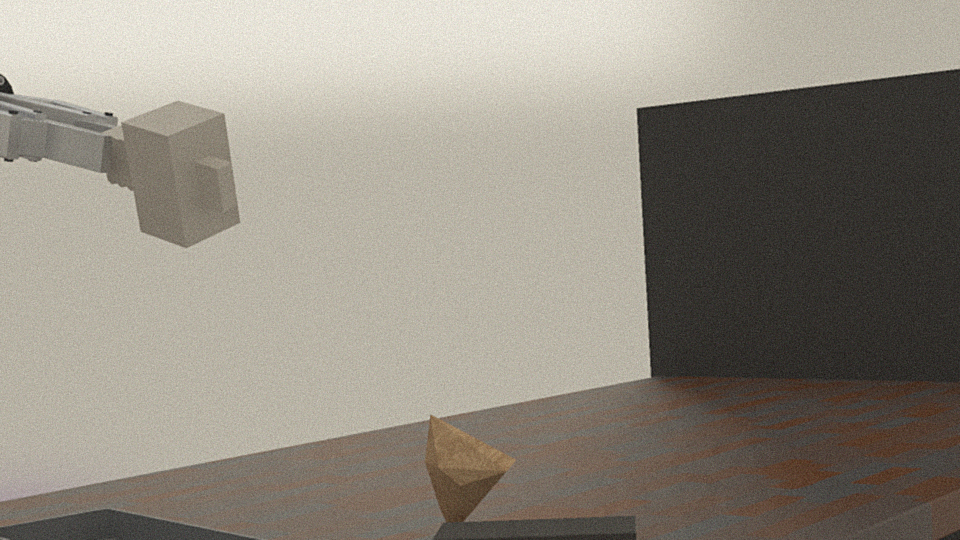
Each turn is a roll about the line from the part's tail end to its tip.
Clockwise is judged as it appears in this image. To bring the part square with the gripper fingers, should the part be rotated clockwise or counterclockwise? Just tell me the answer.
Clockwise

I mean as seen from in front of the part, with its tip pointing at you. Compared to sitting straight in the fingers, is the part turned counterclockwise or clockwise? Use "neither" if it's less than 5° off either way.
Counterclockwise
